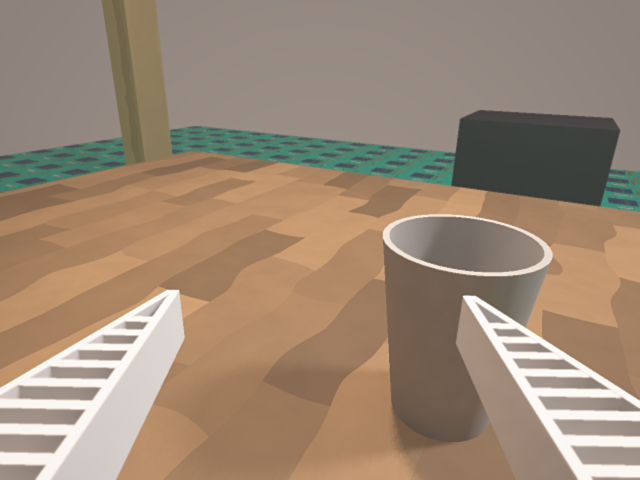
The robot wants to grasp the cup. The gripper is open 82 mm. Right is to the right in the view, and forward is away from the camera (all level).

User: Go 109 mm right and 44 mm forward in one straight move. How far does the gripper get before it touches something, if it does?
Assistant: All the way
